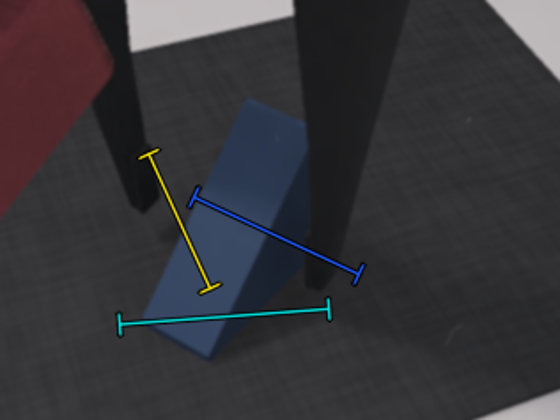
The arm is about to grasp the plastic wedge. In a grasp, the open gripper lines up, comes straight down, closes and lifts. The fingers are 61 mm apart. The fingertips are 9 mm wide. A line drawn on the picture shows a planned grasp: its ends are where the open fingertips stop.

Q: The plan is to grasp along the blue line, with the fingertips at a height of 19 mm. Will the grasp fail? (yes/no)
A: no
